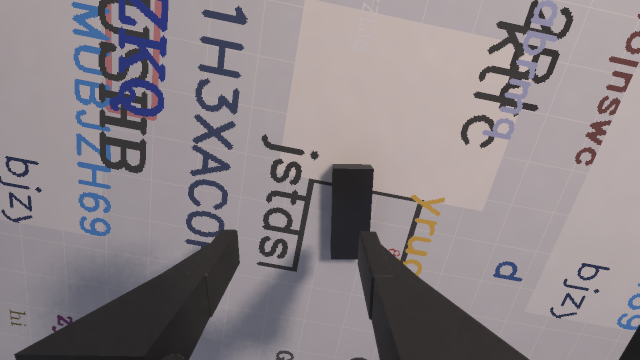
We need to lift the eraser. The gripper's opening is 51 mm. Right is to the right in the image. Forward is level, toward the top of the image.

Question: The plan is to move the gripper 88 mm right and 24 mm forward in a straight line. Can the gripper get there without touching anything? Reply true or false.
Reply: true
